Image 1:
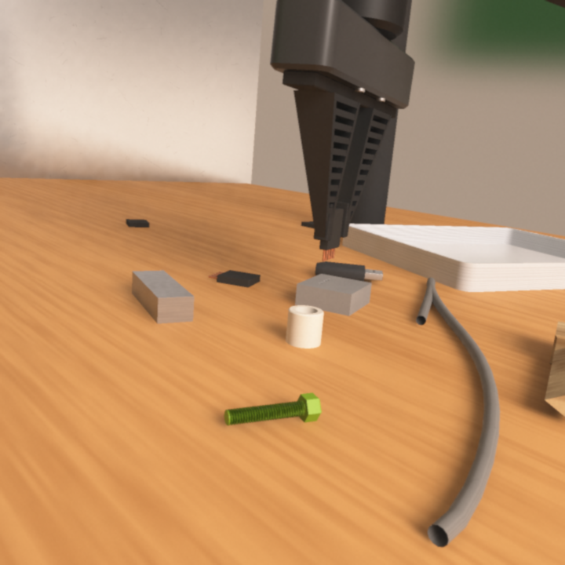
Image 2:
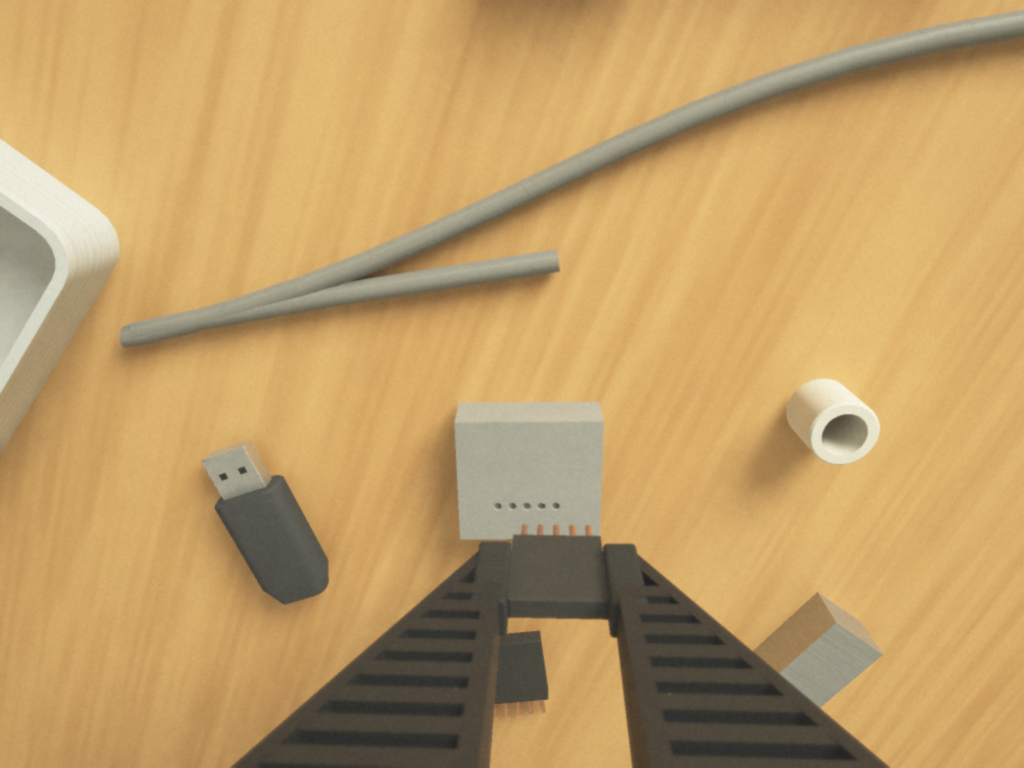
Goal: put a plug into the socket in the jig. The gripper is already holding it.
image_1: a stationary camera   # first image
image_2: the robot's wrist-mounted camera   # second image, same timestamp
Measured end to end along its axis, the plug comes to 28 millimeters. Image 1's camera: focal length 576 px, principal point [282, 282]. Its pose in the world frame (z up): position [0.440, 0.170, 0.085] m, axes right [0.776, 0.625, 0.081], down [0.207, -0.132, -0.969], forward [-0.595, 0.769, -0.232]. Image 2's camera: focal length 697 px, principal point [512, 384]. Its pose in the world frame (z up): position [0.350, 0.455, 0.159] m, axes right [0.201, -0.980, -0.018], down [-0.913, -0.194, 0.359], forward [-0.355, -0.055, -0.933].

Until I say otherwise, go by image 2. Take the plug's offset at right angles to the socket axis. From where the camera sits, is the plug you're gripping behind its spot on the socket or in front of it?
In front
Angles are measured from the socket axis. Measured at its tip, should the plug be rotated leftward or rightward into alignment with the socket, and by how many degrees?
Leftward, 2°
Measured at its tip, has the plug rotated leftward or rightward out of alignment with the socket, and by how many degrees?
Rightward, 2°
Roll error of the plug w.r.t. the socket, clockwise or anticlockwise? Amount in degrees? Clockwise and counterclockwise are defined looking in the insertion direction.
0°
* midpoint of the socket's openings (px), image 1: [324, 281]
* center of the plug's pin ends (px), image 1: [328, 259]
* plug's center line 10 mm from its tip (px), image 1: [330, 241]
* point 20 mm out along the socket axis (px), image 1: [328, 246]
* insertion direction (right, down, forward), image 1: [-0.08, 0.97, 0.23]
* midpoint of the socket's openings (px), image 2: [526, 506]
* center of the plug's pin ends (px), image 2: [556, 527]
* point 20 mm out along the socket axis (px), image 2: [526, 555]
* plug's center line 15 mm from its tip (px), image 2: [557, 568]
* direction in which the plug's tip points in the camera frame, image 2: [0.05, -0.36, 0.93]
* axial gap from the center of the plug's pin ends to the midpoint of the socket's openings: 14 mm
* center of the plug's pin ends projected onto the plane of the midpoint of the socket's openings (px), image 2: [553, 495]
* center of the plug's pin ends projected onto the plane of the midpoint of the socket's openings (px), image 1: [325, 284]
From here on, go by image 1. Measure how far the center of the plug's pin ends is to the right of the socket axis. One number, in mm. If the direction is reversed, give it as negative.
+1
